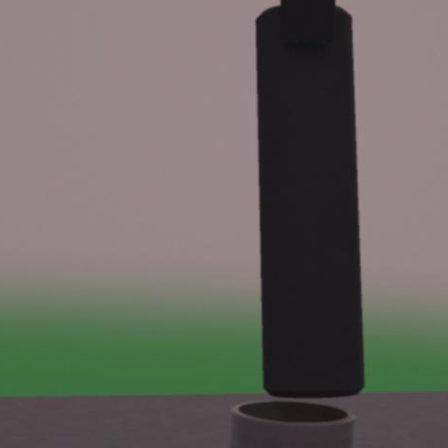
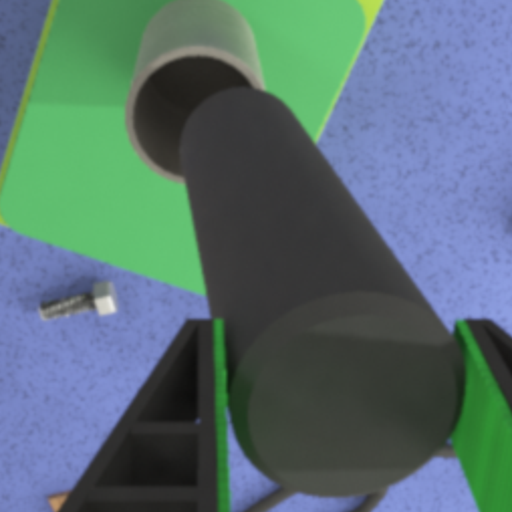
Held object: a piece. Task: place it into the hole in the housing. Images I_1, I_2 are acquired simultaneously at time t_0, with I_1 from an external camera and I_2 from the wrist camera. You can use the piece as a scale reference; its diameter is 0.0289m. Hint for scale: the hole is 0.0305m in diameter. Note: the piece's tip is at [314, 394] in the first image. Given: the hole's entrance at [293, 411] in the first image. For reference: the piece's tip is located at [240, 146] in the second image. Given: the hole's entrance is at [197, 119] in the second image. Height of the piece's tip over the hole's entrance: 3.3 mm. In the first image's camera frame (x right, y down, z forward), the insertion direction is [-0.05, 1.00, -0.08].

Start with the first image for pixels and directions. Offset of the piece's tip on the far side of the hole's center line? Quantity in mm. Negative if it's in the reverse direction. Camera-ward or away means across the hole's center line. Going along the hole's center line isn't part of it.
10.1
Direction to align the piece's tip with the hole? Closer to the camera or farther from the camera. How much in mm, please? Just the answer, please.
closer, 10.1 mm
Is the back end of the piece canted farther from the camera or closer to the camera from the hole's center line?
farther
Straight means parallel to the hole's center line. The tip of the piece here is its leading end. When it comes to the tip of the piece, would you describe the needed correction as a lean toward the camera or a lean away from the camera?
Away
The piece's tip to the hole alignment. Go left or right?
left
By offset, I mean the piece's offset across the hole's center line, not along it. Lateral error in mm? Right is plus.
5.6 mm
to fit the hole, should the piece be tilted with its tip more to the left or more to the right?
left
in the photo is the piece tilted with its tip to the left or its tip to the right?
right
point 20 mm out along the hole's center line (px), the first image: [296, 338]
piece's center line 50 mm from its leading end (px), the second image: [273, 223]
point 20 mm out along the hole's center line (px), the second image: [196, 149]
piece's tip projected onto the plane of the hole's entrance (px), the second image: [240, 141]
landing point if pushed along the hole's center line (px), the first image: [313, 406]
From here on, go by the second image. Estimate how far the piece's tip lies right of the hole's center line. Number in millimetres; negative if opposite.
9.8
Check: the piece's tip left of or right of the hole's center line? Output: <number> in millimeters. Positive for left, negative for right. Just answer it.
-9.8
